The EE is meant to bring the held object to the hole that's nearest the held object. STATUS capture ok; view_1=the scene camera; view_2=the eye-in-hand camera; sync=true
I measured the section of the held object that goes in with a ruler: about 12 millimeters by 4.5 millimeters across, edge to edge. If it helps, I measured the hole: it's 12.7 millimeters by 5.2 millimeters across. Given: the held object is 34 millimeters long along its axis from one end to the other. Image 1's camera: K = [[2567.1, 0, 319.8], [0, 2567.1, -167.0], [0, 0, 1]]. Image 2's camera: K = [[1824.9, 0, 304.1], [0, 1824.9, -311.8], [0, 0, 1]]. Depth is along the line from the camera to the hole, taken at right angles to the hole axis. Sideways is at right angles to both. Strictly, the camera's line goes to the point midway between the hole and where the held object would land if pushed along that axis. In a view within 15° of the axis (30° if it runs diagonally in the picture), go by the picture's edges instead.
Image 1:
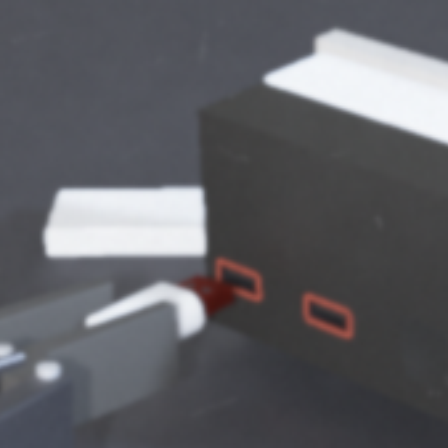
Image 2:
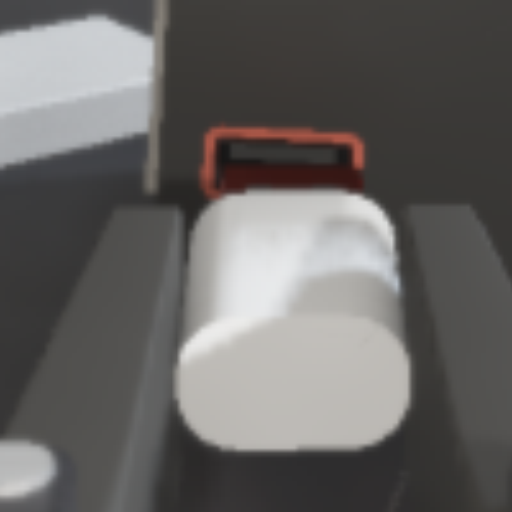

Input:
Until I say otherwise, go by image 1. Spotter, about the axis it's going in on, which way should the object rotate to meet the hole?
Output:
Clockwise

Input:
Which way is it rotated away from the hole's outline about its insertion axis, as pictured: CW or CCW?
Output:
CCW

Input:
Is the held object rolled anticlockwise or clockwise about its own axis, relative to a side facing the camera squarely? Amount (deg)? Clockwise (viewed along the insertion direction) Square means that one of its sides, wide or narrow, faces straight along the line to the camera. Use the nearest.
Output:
30° clockwise

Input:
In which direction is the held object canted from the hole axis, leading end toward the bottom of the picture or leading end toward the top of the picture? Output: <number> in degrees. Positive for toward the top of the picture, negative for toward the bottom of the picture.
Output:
0

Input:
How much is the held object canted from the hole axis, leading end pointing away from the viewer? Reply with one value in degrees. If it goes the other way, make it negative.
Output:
0

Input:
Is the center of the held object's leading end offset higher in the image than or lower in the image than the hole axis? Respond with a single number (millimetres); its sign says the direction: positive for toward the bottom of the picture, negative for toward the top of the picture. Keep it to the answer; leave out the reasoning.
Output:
-1

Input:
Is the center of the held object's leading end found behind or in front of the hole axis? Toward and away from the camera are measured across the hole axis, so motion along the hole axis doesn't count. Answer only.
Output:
In front

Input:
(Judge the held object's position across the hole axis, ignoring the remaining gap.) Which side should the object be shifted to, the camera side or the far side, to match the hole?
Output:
The far side, 1 mm.

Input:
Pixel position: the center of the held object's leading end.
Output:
(216, 288)

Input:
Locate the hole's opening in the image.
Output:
(238, 279)

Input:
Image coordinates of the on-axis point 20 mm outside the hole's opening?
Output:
(177, 309)

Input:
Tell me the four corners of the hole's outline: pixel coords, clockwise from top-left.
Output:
(219, 262), (257, 277), (258, 297), (220, 282)

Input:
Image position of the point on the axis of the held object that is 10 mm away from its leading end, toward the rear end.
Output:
(185, 303)

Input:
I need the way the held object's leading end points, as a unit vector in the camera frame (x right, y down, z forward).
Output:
[0.68, -0.23, 0.70]

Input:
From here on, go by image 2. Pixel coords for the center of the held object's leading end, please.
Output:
(291, 189)

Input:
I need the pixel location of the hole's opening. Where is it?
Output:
(282, 166)

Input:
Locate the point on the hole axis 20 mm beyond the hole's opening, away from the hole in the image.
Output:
(282, 260)

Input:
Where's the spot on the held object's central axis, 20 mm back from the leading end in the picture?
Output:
(292, 292)

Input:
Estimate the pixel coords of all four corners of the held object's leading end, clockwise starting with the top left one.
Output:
(222, 165), (361, 163), (361, 214), (222, 215)

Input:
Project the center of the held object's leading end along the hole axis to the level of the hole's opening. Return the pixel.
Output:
(291, 155)

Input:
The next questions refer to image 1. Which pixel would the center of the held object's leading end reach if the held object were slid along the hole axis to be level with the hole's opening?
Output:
(240, 276)
